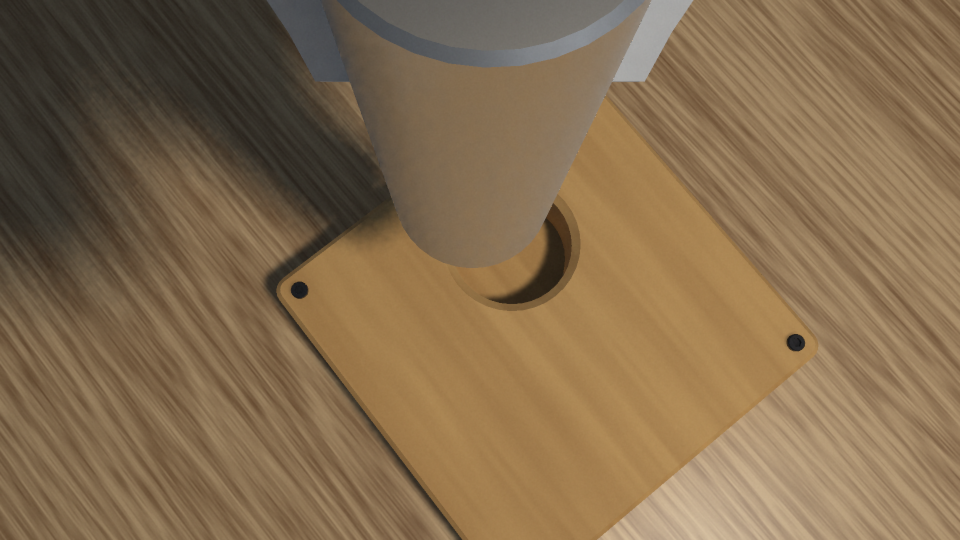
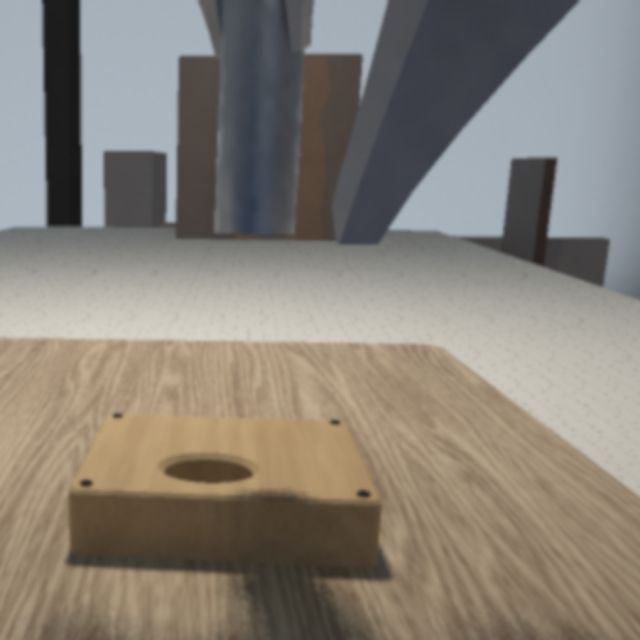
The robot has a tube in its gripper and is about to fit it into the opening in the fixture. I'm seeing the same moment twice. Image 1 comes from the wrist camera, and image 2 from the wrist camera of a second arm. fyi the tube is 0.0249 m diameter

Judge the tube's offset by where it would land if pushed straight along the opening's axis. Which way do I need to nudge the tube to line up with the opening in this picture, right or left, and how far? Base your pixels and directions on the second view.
Left, 12 mm

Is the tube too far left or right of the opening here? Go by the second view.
right

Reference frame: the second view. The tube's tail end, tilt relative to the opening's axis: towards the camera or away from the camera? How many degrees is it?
away, 2 degrees
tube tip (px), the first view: (472, 190)
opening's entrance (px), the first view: (511, 242)
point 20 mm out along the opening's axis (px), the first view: (515, 224)
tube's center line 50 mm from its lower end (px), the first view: (478, 76)
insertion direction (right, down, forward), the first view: [0.00, 0.18, 0.98]
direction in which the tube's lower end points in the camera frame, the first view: [-0.02, 0.14, 0.99]
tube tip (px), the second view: (254, 233)
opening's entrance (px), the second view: (208, 467)
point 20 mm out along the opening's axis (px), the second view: (210, 409)
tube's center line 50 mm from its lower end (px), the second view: (262, 62)
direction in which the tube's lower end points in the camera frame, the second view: [-0.01, 0.97, 0.25]
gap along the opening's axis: 77 mm
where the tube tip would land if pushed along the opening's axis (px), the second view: (244, 467)
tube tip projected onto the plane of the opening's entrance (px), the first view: (474, 274)
